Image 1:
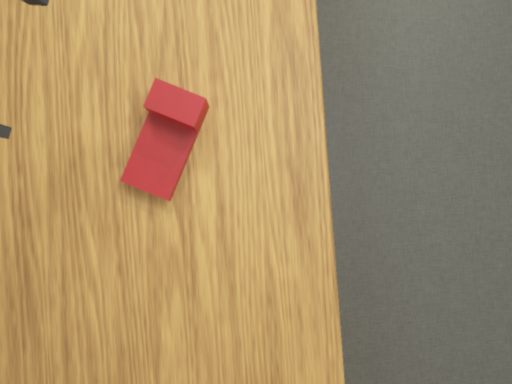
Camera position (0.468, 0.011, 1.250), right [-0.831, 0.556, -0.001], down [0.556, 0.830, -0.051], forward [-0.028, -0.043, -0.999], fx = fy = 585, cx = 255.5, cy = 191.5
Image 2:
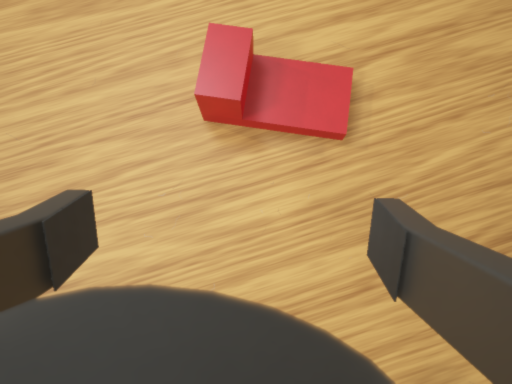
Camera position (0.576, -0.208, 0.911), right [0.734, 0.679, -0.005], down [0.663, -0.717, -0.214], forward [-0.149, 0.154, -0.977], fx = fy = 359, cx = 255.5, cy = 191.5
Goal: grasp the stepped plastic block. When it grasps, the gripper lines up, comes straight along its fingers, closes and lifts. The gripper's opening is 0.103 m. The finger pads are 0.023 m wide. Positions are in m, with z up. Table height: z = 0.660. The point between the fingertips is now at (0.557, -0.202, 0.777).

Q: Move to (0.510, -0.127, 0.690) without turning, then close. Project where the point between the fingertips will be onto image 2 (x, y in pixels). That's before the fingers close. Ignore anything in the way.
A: (268, 109)

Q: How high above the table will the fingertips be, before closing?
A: 0.030 m

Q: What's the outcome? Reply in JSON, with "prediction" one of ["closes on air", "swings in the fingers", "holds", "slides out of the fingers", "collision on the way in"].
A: {"prediction": "holds"}

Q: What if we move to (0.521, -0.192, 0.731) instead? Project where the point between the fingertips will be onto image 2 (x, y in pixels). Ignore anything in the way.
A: (201, 172)

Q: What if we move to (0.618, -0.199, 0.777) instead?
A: (363, 333)

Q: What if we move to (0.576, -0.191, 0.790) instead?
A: (292, 232)

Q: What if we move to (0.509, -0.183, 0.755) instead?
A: (188, 128)
